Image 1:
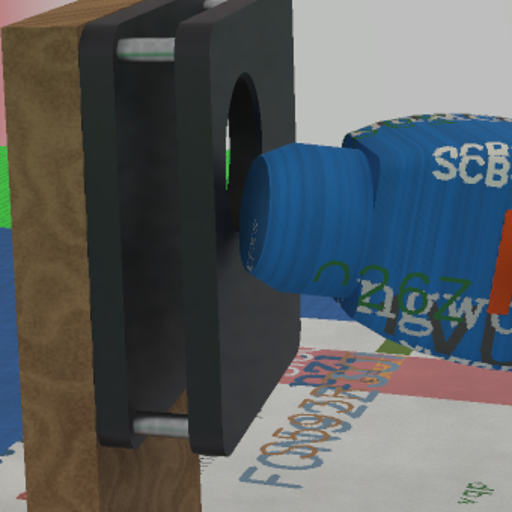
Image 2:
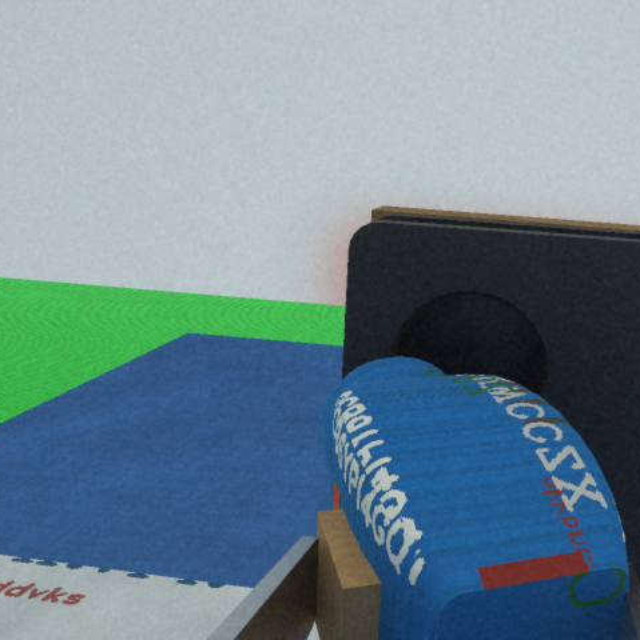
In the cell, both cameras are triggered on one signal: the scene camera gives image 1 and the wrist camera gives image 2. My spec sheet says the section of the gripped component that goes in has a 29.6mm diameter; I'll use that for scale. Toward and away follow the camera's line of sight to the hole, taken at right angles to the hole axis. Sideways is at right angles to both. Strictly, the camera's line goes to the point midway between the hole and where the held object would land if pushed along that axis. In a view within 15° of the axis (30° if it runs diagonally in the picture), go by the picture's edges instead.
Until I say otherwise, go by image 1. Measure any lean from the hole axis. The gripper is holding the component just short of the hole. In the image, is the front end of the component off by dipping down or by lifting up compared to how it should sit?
up
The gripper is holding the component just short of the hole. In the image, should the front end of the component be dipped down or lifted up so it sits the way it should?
down
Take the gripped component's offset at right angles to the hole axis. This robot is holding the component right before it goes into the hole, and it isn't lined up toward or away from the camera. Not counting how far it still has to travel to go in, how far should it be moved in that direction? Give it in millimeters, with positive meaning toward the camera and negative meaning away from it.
-14.8 mm
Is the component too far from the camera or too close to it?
Too close to the camera, by 14.8 mm.
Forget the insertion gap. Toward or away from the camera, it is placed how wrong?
Too much toward the camera
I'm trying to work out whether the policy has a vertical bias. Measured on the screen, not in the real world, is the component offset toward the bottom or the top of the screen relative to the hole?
Bottom
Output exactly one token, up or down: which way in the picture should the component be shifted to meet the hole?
up
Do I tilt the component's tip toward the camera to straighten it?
No.
